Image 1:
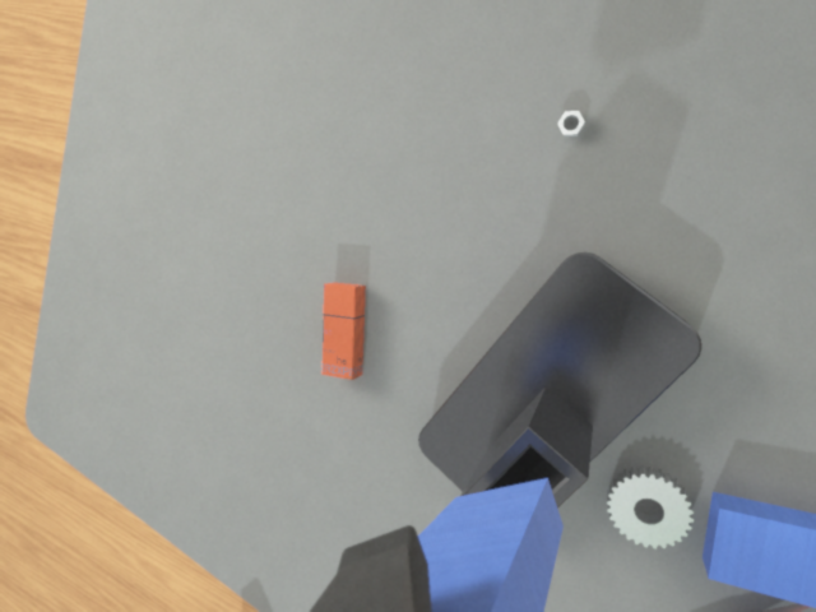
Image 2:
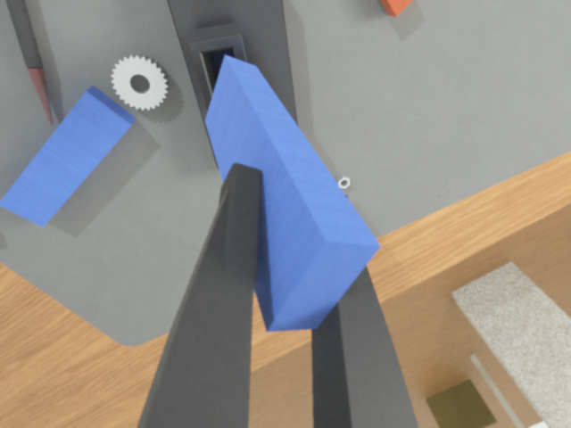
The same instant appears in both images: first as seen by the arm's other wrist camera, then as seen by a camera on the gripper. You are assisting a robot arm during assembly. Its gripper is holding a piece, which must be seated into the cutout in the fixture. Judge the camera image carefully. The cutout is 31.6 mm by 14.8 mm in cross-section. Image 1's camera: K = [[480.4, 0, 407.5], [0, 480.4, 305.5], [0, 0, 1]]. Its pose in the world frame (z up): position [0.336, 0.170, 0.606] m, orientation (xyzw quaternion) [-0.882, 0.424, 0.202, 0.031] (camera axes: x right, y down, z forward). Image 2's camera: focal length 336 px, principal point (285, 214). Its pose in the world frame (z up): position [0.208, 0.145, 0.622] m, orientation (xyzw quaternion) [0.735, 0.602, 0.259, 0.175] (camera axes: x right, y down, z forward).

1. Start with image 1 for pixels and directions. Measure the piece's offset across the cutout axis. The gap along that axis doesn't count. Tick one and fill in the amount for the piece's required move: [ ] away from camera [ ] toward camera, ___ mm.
Away from camera, 1 mm

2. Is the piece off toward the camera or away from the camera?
toward the camera

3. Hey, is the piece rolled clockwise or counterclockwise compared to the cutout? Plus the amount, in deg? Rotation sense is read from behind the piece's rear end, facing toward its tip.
Clockwise, 31°

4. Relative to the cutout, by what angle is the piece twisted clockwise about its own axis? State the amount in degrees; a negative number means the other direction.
31

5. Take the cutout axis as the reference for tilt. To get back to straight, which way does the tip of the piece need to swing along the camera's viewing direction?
Toward the camera

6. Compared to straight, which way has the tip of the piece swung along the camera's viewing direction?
Away from the camera
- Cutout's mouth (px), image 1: (518, 492)
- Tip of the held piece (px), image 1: (507, 511)
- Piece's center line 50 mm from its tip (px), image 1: (465, 583)
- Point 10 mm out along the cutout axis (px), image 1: (513, 506)
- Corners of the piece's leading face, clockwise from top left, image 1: (455, 497), (547, 478), (563, 526), (468, 542)
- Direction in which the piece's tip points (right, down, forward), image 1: [0.38, 0.07, 0.92]
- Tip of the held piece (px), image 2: (229, 94)
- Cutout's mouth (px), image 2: (225, 85)
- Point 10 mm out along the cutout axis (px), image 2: (226, 90)
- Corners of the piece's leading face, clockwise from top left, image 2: (224, 54), (256, 66), (233, 128), (205, 120)
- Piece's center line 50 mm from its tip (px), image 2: (255, 150)
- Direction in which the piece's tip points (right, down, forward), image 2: [-0.30, -0.65, 0.70]
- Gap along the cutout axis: 15 mm
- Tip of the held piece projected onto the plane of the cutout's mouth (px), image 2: (228, 85)
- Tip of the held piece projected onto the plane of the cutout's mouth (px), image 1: (515, 488)
